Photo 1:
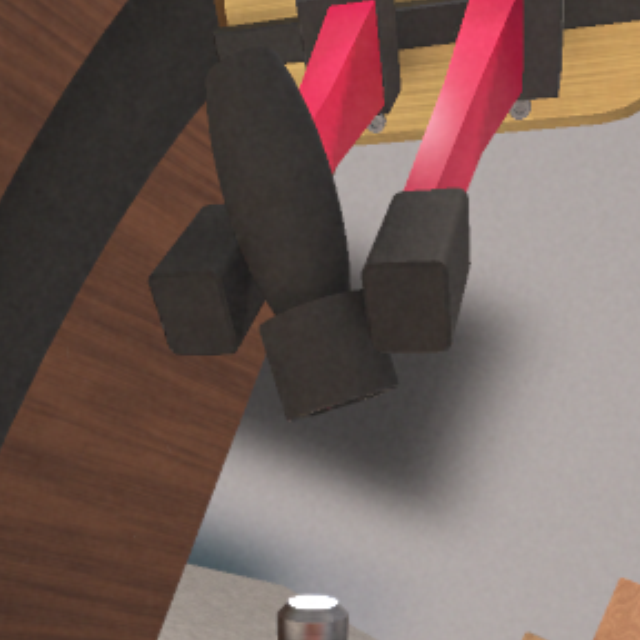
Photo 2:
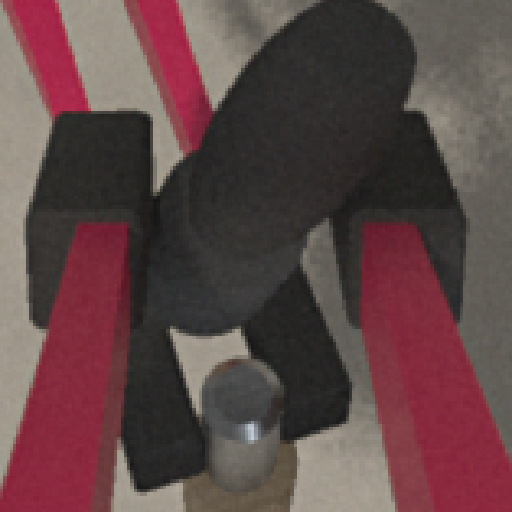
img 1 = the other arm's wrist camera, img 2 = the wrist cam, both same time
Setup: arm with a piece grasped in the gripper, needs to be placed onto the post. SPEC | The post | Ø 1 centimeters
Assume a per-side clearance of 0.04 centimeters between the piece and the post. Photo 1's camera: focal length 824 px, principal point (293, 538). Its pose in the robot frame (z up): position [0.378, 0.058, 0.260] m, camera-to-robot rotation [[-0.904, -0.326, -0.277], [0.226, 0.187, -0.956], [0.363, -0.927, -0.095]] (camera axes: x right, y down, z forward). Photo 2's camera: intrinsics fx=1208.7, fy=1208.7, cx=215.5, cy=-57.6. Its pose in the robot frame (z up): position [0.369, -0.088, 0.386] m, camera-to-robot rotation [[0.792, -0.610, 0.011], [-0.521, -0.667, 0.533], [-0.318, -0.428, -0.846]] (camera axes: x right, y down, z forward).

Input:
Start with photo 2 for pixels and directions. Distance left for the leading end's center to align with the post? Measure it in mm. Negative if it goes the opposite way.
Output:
-5.1
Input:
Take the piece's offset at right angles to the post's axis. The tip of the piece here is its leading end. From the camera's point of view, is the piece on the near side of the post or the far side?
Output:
The far side.
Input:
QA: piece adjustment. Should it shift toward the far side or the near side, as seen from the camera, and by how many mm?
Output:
Near side, 3.8 mm
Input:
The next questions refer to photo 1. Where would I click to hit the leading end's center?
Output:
(343, 404)
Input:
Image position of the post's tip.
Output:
(312, 602)
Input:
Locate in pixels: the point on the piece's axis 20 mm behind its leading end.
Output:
(296, 249)
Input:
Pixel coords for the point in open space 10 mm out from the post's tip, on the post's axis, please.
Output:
(313, 531)
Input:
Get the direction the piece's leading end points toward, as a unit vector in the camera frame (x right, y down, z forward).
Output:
[0.30, 0.95, 0.10]
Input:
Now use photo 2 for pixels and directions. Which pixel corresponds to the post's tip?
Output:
(242, 394)
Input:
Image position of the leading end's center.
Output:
(196, 266)
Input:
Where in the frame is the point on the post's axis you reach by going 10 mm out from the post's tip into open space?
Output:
(244, 364)
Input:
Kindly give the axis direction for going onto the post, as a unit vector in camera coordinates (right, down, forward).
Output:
[0.00, 0.62, 0.78]
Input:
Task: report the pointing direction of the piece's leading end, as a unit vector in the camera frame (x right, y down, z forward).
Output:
[-0.31, 0.60, 0.74]
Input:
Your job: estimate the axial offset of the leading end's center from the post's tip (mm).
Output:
27.3
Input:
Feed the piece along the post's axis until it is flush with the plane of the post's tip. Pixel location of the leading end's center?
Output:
(199, 361)
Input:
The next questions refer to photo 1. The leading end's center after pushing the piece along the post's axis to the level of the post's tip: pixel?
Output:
(340, 612)
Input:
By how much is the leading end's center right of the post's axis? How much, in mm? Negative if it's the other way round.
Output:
3.8
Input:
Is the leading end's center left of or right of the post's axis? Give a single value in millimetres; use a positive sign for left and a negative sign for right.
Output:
-3.8
